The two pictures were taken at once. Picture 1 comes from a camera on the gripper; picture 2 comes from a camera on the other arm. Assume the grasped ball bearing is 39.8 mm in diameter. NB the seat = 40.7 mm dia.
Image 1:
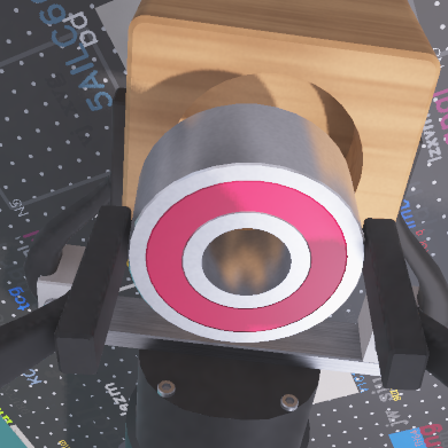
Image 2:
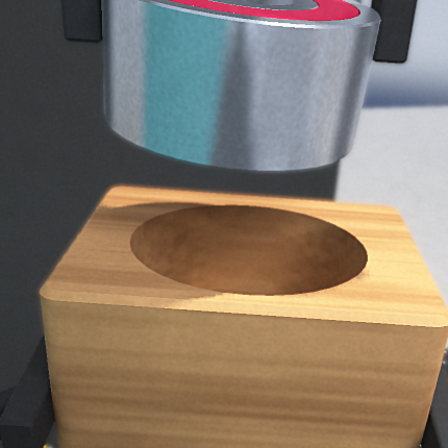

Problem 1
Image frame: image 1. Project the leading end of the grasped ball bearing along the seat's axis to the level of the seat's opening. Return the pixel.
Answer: (247, 152)
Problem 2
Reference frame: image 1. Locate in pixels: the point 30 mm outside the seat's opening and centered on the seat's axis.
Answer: (264, 246)
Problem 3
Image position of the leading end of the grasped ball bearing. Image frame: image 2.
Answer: (231, 123)
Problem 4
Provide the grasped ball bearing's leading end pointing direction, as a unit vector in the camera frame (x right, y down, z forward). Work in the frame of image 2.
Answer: [-0.12, 0.79, 0.60]
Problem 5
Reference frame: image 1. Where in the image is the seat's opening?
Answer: (265, 165)
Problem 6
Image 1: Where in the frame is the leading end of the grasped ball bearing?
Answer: (244, 198)
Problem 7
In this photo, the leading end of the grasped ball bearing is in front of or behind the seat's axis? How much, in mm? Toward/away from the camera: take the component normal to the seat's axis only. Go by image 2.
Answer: Behind, 2.8 mm
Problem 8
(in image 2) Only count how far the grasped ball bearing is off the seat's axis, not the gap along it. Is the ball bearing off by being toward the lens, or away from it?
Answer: Away from the lens, 2.8 mm.
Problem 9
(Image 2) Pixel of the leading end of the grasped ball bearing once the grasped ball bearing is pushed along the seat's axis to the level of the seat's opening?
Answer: (226, 236)
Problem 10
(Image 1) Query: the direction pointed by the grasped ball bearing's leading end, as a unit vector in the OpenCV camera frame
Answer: [-0.01, -0.66, 0.75]
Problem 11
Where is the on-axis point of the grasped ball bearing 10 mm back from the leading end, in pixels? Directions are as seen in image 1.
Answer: (245, 232)
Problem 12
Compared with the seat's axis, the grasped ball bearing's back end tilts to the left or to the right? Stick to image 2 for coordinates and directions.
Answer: Right
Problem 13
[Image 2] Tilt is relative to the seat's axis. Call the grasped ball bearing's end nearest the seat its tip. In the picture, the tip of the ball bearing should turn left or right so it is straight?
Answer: right
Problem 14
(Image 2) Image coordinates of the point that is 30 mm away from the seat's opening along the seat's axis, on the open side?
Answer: (262, 51)
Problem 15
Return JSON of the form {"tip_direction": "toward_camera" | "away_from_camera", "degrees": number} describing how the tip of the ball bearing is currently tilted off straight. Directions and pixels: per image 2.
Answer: {"tip_direction": "away_from_camera", "degrees": 4.9}
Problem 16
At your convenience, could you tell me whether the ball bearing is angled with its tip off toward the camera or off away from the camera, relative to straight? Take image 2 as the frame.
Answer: Away
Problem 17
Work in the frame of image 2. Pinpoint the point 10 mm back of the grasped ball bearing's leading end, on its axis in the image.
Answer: (238, 55)
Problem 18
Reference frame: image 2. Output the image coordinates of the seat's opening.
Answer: (250, 243)
